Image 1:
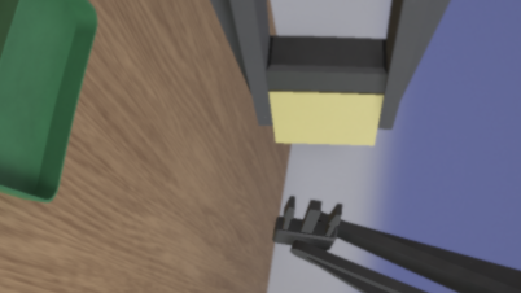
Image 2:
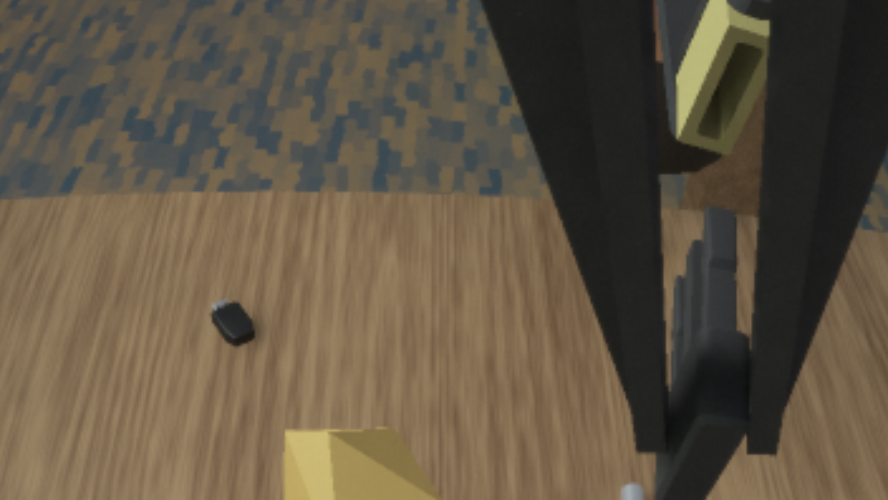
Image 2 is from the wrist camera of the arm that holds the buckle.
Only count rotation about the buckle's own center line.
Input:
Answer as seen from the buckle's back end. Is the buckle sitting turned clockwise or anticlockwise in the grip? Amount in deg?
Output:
clockwise, 16.0 degrees
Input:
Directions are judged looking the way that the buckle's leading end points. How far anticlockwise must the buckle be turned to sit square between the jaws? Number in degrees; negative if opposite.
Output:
16.0
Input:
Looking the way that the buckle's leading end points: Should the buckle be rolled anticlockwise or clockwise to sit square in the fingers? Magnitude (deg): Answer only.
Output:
anticlockwise, 16.0 degrees
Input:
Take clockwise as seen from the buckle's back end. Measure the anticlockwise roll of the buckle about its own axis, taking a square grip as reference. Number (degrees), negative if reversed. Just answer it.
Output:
-16.0
